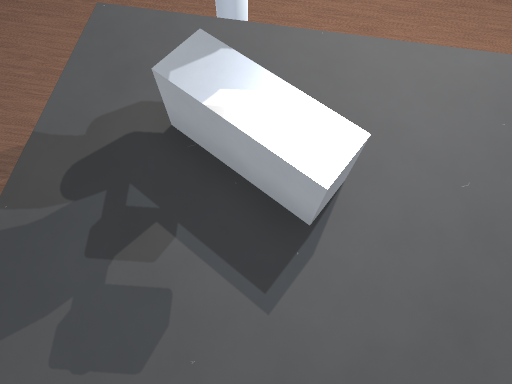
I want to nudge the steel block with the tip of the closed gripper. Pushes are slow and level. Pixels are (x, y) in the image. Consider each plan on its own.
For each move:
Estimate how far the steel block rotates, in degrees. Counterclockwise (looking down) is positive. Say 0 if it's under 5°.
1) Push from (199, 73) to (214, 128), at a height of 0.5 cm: 11
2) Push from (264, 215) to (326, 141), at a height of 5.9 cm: 33
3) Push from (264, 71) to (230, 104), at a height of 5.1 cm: 21
